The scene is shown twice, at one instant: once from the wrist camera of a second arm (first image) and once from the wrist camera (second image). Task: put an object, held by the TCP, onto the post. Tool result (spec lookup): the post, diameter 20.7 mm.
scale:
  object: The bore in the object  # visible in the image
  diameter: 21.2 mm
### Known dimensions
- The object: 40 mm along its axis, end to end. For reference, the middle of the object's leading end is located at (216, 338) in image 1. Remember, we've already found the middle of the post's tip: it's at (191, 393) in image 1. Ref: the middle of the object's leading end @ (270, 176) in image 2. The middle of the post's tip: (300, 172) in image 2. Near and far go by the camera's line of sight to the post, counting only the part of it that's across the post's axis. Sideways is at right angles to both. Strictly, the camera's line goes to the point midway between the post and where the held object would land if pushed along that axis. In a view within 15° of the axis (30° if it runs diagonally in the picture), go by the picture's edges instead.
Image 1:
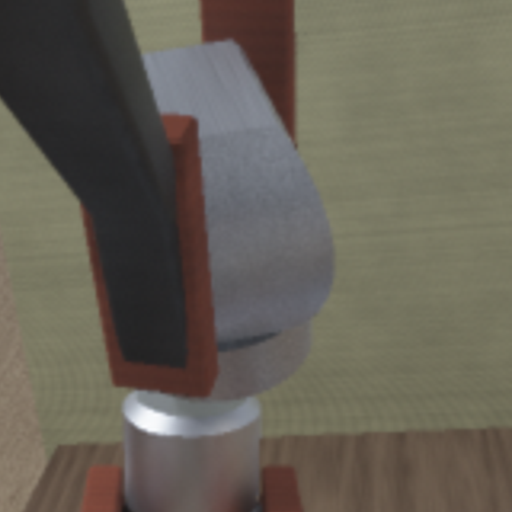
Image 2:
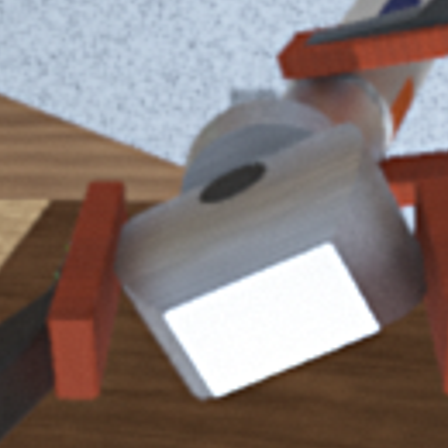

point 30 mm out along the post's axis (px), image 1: (191, 194)
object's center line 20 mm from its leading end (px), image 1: (207, 224)
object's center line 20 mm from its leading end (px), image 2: (270, 241)
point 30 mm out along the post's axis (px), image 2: (237, 267)
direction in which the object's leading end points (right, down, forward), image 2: [-0.01, -0.41, 0.91]
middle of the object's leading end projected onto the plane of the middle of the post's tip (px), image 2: (286, 153)
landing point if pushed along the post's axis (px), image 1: (216, 389)
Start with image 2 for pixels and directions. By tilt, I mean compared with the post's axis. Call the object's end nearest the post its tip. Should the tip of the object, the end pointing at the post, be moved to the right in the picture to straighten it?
Yes
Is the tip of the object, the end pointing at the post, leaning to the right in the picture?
No
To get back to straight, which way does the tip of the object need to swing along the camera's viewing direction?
Toward the camera
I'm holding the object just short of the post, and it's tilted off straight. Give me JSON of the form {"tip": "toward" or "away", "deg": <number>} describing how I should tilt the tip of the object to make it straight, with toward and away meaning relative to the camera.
{"tip": "toward", "deg": 10.8}
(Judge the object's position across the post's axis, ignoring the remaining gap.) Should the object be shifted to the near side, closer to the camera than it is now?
No
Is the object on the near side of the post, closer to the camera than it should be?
Yes
